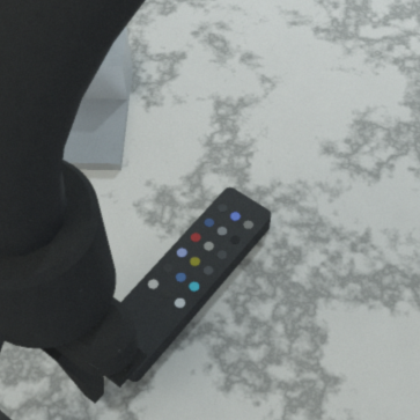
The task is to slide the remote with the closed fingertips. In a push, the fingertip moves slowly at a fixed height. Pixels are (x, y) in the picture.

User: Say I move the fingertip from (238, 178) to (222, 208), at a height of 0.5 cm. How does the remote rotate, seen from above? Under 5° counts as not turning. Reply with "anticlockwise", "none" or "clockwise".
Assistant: none
